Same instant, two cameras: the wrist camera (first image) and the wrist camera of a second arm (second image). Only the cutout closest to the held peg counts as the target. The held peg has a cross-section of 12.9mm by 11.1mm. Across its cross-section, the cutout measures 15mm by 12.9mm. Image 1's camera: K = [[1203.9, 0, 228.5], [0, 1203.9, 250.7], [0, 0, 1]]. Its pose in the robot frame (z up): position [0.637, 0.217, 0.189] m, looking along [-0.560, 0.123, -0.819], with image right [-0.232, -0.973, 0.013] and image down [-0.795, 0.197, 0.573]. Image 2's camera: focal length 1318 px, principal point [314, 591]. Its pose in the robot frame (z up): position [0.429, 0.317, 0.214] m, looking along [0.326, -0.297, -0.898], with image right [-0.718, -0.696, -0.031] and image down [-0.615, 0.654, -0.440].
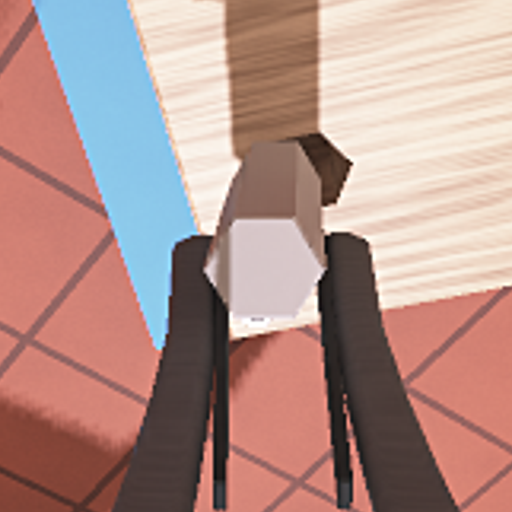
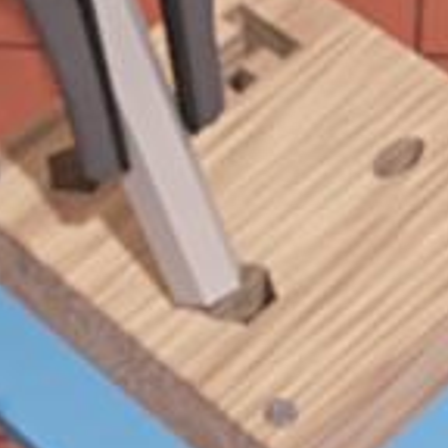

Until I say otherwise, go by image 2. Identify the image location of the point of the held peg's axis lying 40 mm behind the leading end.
[115, 63]
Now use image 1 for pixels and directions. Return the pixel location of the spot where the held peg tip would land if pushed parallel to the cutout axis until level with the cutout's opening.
[275, 167]
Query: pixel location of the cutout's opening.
[303, 174]
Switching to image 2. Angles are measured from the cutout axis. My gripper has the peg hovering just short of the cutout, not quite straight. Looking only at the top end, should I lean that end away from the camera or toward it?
Toward the camera.
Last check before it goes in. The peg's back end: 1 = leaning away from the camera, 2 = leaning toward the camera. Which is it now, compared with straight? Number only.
1
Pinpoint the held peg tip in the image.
[209, 285]
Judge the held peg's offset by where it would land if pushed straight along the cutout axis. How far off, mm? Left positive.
4.4 mm
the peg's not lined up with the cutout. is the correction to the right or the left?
to the right
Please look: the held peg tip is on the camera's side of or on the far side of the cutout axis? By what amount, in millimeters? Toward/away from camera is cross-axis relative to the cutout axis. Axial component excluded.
Camera's side, 0.7 mm
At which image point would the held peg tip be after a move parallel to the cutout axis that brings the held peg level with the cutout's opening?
[211, 298]
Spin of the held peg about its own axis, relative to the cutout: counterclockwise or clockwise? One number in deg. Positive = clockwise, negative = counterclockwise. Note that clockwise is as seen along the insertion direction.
12.2
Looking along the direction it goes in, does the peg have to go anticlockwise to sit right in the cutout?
Yes
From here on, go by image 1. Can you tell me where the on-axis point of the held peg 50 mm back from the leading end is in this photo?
[264, 264]
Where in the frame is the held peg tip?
[276, 179]
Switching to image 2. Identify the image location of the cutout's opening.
[236, 291]
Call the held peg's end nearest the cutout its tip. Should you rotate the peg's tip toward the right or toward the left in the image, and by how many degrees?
Toward the left, 12.4°
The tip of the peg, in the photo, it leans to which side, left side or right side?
right
